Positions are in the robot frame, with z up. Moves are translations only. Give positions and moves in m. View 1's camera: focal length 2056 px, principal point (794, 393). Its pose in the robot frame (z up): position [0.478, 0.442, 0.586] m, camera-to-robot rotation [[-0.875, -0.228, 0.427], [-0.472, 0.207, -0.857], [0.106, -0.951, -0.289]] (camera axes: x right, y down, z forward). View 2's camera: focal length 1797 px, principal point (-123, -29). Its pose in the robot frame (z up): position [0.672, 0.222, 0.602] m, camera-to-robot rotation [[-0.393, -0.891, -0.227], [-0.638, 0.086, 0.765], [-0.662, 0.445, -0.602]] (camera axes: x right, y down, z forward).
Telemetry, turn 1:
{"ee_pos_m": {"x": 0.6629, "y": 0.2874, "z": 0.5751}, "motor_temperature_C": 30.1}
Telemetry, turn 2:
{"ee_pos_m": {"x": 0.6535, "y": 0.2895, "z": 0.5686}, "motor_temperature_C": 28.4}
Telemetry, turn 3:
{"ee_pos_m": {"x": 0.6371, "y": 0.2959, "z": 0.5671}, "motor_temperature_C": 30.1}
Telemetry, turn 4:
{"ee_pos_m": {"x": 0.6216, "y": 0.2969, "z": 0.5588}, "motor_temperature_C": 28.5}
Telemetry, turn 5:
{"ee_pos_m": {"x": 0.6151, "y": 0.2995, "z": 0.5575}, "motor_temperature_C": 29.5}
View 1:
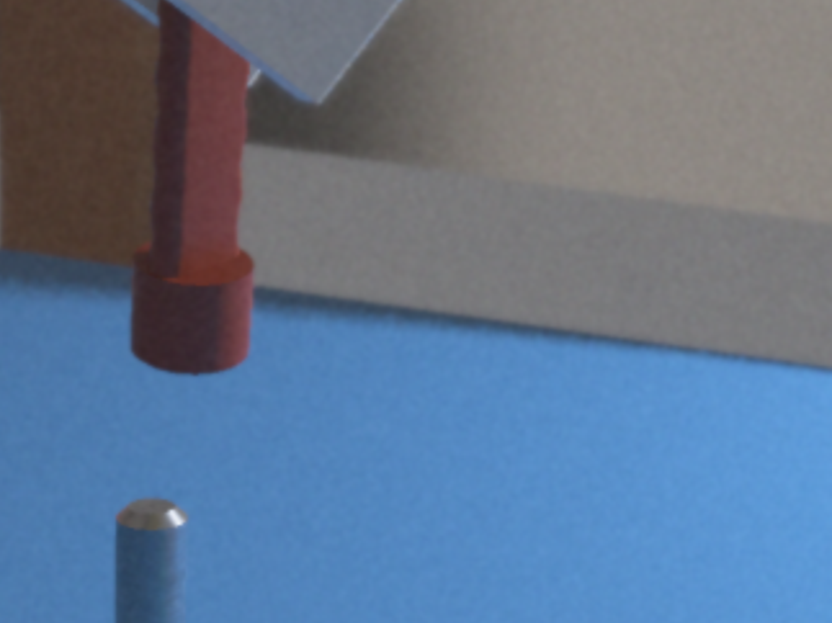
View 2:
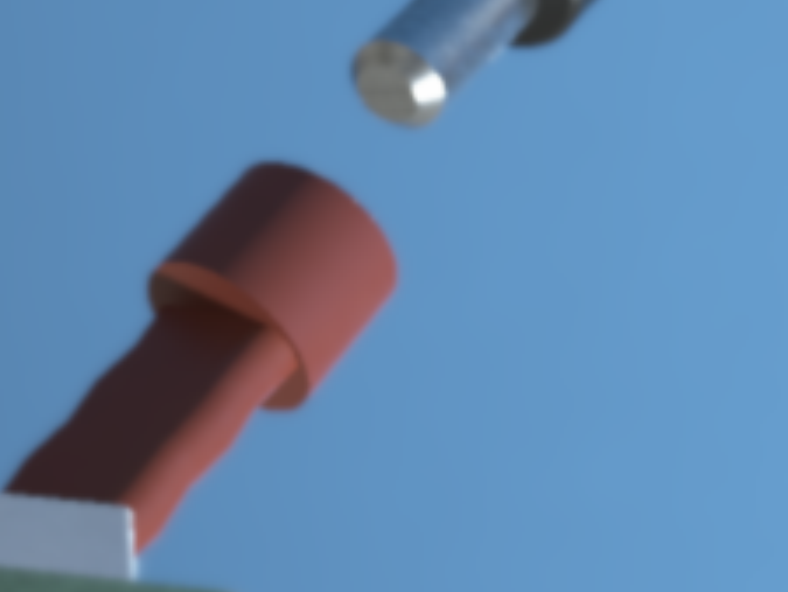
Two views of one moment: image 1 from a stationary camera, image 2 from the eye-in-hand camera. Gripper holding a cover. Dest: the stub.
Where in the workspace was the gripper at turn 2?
{"x": 0.6535, "y": 0.2895, "z": 0.5686}
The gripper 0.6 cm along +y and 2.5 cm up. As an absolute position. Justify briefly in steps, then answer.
Now at {"x": 0.6151, "y": 0.2995, "z": 0.5575}
Move by {"x": 0.0000, "y": 0.0060, "z": 0.0250}
x: 0.6151 + 0.0000 = 0.6151
y: 0.2995 + 0.0060 = 0.3055
z: 0.5575 + 0.0250 = 0.5825
=> {"x": 0.6151, "y": 0.3055, "z": 0.5825}
